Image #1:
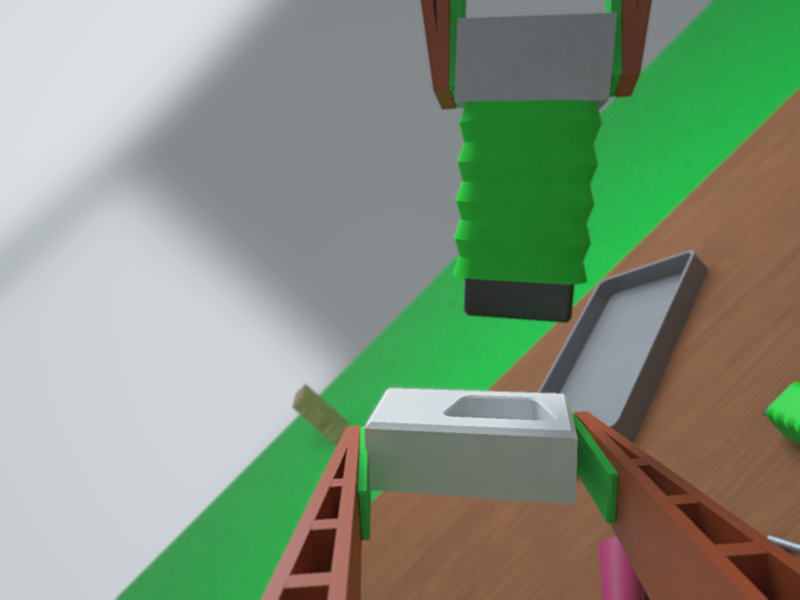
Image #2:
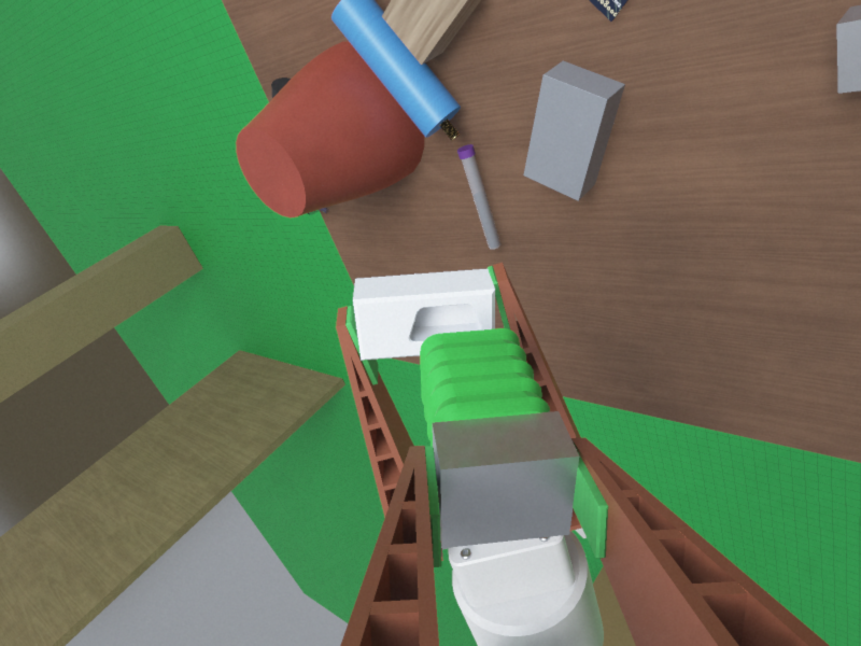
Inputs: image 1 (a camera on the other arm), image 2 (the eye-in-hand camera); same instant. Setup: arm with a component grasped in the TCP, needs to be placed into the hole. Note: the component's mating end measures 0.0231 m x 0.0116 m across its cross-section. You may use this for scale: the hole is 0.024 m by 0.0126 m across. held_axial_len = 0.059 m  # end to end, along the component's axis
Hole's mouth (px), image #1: (499, 406)
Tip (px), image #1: (517, 313)
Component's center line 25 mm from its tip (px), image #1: (524, 200)
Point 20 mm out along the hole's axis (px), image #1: (499, 322)
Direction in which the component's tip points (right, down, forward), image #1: [-0.02, 0.98, 0.22]
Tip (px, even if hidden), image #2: (464, 352)
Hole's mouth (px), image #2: (446, 323)
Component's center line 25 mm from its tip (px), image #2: (479, 405)
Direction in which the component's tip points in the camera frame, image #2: [-0.11, -0.50, 0.86]
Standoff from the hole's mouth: 21.5 mm
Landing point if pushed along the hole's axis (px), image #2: (457, 316)
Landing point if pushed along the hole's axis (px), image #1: (516, 403)

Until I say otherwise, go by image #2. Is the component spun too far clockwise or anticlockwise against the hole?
clockwise

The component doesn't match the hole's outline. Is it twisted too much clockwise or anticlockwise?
clockwise

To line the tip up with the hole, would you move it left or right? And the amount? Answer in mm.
4.1 mm left

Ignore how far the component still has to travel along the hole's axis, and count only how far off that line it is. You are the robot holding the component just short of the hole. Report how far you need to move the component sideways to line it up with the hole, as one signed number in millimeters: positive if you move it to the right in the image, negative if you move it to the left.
-4.1 mm

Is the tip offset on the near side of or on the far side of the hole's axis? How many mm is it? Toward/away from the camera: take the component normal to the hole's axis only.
2.0 mm to the near side

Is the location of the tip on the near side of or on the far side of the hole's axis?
Near side

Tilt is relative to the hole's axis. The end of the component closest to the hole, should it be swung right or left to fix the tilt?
It should be swung right.

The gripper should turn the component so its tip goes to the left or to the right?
So the tip goes to the right.
